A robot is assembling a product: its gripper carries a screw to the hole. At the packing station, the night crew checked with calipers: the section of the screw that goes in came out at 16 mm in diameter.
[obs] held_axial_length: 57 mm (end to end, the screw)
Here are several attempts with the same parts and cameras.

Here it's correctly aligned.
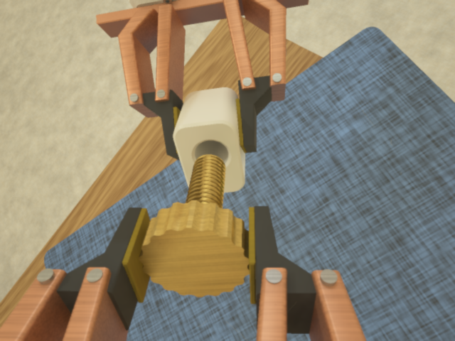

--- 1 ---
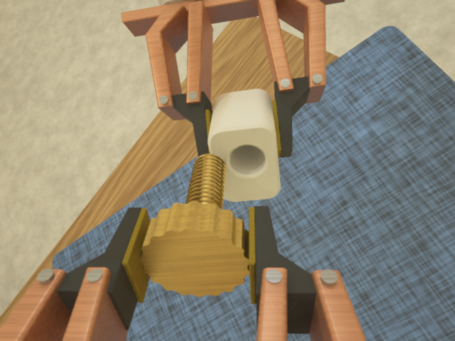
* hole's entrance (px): (247, 161)
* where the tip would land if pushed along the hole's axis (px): (210, 165)

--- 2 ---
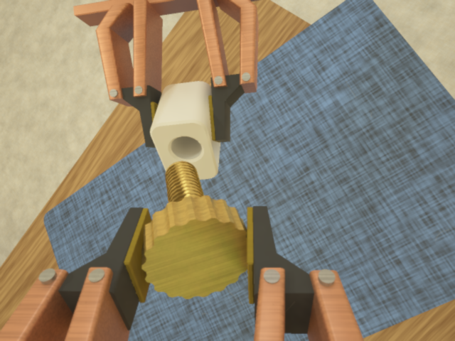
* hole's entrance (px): (186, 149)
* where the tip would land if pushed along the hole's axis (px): (187, 140)

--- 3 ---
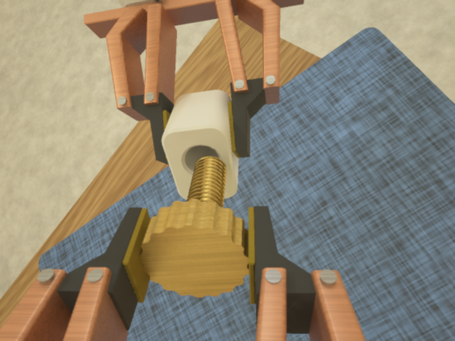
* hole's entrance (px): (202, 161)
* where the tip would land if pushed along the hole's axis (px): (211, 166)
